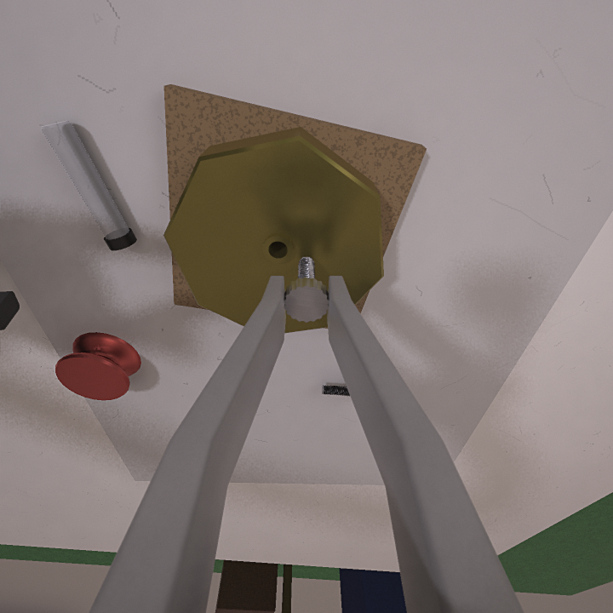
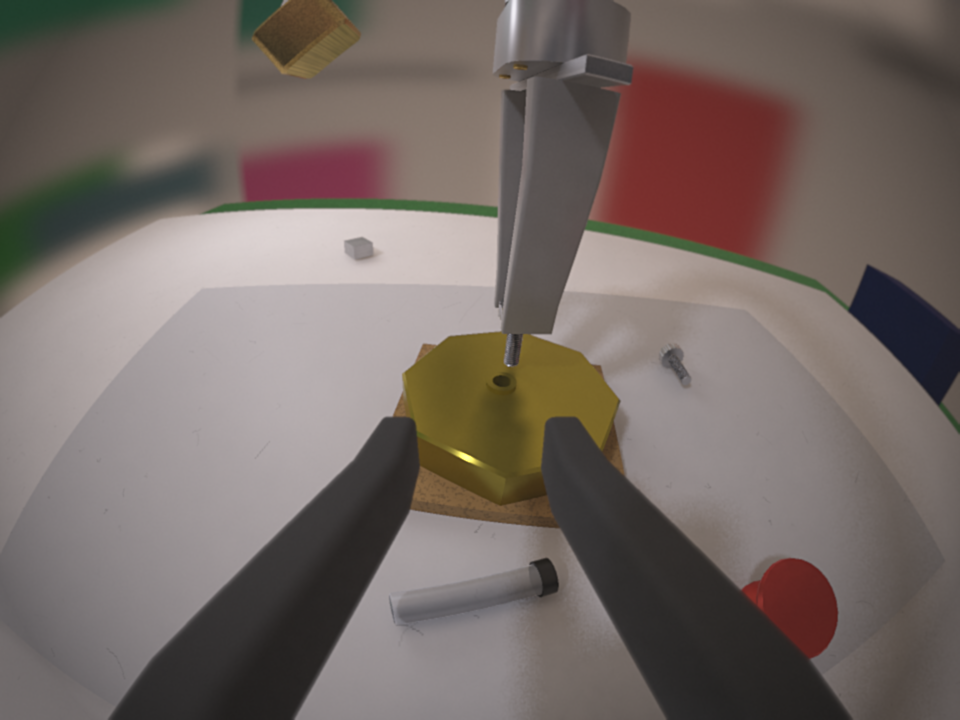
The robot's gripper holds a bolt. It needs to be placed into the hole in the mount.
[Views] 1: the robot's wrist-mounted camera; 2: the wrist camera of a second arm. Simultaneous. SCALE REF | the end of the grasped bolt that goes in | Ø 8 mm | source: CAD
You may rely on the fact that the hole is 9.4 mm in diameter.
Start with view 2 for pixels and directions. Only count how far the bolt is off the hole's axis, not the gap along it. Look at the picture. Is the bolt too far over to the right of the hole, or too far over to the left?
right

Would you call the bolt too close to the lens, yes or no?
No

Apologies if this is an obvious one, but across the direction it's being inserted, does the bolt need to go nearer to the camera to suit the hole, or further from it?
nearer
